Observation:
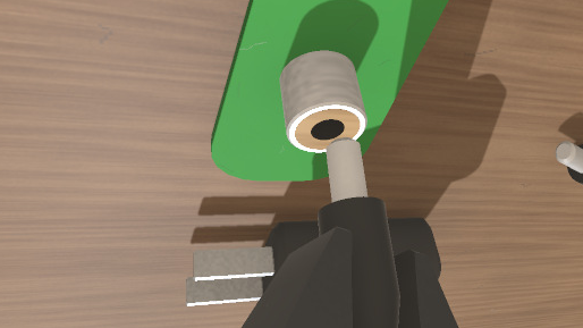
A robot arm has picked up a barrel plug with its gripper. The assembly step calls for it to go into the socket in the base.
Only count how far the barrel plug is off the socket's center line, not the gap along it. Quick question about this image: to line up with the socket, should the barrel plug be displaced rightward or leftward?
It should be displaced leftward.
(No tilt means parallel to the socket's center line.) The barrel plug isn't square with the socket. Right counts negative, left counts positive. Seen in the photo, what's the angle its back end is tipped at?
3.5°
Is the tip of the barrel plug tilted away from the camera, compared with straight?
No
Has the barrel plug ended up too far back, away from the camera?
No
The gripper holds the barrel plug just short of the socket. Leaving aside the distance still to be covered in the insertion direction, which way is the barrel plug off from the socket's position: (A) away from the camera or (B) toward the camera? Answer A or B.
B
